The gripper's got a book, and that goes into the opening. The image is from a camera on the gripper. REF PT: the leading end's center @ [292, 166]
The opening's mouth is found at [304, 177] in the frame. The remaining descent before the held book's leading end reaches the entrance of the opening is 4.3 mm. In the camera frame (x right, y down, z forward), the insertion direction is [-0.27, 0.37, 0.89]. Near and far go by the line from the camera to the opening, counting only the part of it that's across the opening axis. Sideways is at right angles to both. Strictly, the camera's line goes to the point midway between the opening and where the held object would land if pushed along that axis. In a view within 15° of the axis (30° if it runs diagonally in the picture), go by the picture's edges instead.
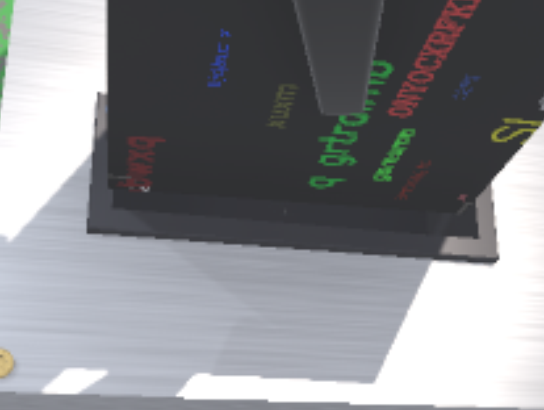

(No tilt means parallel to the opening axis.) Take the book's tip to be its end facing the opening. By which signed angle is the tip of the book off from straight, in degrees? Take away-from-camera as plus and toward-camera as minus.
+2.0°
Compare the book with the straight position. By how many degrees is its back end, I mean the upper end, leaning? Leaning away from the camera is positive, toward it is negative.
-2.0°
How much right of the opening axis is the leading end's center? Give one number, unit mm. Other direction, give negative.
-3.7
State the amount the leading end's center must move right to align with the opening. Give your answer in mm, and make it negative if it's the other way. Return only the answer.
3.7
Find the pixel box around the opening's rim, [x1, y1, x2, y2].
[112, 112, 479, 239]
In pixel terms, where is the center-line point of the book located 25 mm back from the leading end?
[313, 112]
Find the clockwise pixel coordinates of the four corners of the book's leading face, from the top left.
[114, 119], [454, 149], [459, 212], [110, 186]
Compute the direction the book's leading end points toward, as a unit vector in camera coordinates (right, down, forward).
[-0.23, 0.35, 0.91]
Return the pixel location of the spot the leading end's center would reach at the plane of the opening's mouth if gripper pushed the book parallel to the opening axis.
[288, 175]
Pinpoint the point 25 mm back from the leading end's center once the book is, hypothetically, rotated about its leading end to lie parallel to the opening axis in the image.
[318, 111]
